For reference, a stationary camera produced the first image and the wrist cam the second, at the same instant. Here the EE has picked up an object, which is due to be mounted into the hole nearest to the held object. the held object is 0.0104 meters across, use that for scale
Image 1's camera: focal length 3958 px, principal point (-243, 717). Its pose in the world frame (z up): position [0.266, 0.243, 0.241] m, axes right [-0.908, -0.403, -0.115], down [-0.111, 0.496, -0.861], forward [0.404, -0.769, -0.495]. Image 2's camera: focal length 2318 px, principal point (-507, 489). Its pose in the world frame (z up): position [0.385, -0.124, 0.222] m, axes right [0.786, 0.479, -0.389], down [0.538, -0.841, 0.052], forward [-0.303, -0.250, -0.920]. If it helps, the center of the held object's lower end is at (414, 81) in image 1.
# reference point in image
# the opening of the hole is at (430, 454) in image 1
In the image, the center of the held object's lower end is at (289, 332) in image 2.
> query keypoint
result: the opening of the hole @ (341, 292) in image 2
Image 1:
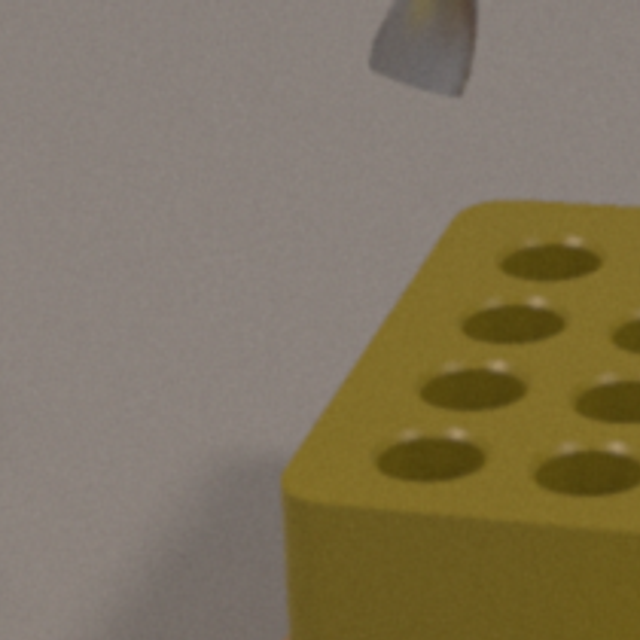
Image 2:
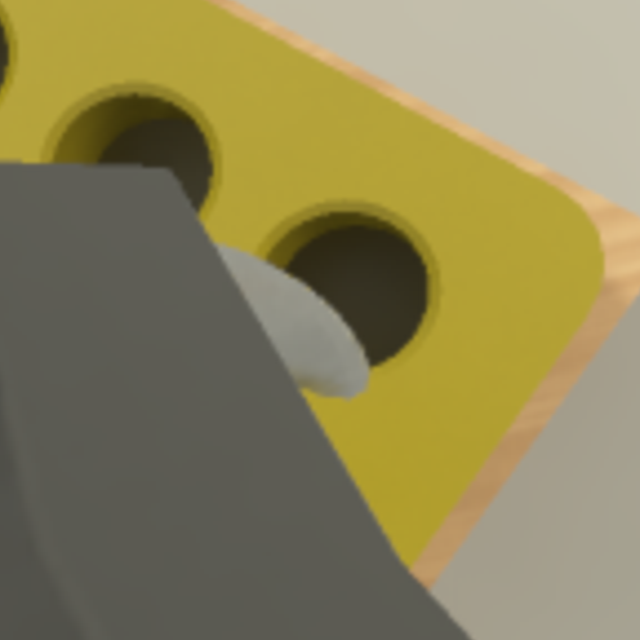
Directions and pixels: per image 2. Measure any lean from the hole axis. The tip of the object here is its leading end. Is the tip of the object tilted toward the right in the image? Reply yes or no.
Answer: yes

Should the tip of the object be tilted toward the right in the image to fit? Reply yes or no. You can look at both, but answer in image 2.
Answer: no

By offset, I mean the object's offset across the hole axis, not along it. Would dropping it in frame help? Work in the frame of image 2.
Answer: No

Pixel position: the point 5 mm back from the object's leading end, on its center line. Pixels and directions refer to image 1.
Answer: (428, 34)

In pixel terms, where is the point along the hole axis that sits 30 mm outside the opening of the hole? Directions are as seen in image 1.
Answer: (421, 194)

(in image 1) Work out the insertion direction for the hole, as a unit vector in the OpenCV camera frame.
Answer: [0.11, 0.86, 0.50]

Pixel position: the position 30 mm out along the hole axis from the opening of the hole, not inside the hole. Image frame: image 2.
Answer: (314, 278)

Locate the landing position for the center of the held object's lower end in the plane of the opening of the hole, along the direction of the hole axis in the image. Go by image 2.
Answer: (332, 338)

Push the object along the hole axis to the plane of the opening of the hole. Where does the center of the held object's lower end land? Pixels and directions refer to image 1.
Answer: (427, 440)

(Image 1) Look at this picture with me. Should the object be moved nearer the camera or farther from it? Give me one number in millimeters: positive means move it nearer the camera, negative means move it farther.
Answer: +3 mm
